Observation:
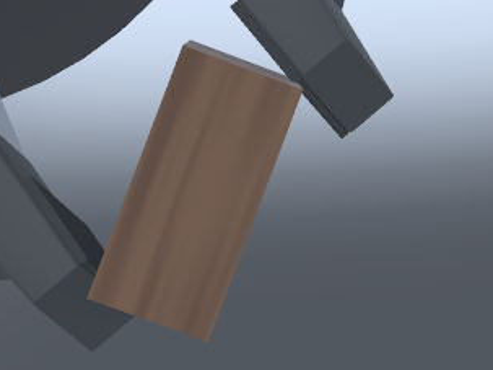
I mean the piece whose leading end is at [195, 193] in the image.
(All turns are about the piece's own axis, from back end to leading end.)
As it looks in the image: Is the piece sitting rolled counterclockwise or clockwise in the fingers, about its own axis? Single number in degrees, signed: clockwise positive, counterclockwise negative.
-29
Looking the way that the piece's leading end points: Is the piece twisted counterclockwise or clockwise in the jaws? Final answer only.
clockwise
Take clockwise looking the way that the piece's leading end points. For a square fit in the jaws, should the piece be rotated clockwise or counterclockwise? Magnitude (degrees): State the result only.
counterclockwise, 29°
